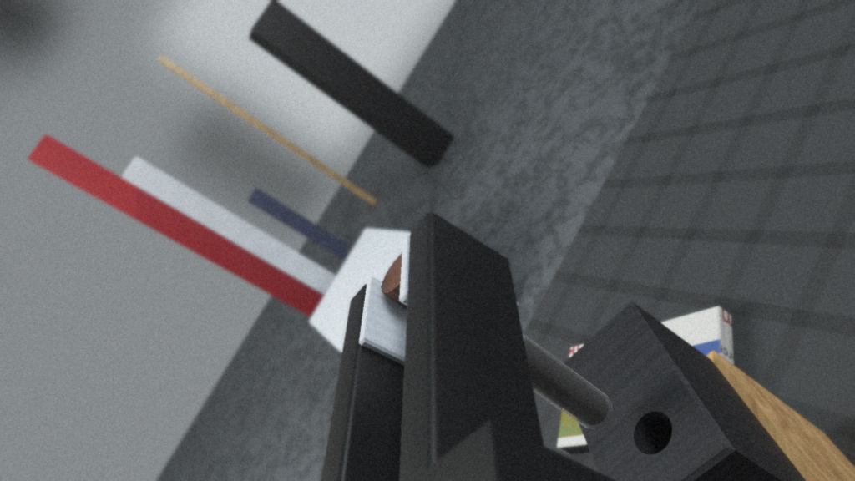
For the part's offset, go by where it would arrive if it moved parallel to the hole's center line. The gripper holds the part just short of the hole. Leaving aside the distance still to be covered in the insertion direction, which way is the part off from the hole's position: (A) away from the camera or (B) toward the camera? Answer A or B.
A
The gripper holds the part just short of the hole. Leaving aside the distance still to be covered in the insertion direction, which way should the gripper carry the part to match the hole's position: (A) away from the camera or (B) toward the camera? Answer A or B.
B
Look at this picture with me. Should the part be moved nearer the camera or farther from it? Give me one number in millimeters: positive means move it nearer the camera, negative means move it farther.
+8.4 mm
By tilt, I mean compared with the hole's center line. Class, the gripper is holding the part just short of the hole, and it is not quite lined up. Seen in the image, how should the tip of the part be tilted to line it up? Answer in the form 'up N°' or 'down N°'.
up 3.2°
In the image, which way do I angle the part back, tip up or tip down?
Tip up
